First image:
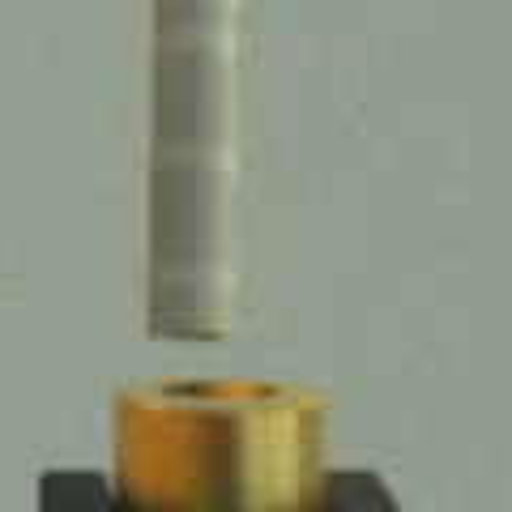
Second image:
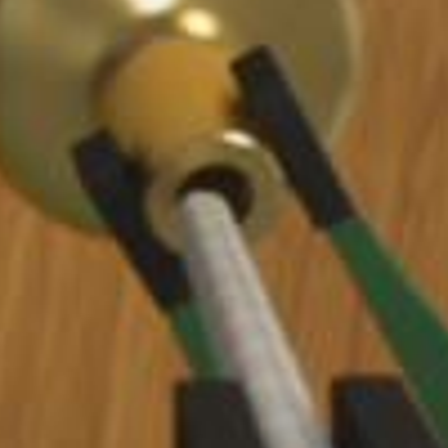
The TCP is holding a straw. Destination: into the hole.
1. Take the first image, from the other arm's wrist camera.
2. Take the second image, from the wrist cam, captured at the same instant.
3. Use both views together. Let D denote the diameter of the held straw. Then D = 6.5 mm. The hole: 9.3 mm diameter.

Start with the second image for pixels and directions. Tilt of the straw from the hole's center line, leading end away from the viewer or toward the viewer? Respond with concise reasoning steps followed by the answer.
If it were straight, the straw would be seen about 28° from end-on
It's seen about 14° from end-on
Its back end leans 28 - 14 = 14° toward the viewer, so its leading end points away from the viewer
Final answer: away
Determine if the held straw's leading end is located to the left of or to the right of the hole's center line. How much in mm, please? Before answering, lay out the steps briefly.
Leading end at [201, 220], hole at [215, 199]
Gap along the axis ≈ 4.1 mm
Pushed straight in, it lands at [195, 204]
Its miss has a component of 19.9 px to the left
Scale that way ≈ 8.7 px/mm
Offset = 19.9 / 8.7 = 2.3 mm
Final answer: left, 2.3 mm
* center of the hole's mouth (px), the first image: [218, 390]
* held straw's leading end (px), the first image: [189, 335]
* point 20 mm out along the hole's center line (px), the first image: [220, 128]
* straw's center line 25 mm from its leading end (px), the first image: [194, 20]
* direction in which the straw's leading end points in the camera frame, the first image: [-0.04, 0.98, -0.19]
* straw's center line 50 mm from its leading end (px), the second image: [249, 349]
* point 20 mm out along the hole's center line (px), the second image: [246, 280]
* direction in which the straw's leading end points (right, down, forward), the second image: [-0.02, -0.15, 0.99]
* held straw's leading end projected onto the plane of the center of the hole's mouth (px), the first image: [188, 389]
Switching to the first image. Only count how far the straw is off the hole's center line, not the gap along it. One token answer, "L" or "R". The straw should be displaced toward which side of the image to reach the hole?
R
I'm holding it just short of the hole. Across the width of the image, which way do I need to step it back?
To the right.
